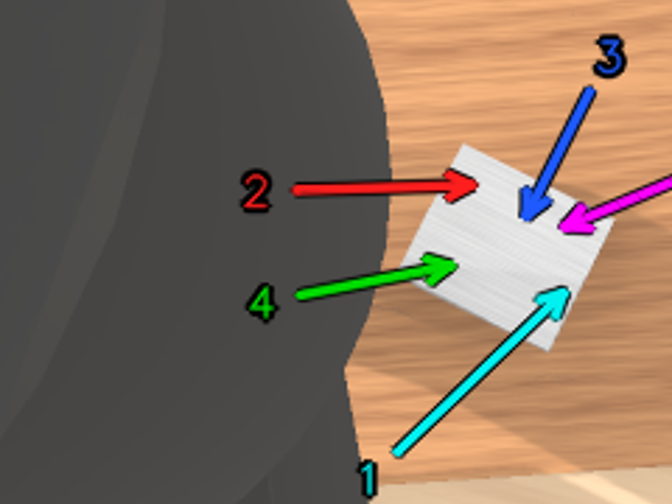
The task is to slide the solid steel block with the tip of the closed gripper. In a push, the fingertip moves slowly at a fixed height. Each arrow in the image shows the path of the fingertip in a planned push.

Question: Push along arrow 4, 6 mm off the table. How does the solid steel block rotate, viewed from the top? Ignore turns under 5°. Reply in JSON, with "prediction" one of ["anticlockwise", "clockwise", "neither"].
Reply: {"prediction": "neither"}
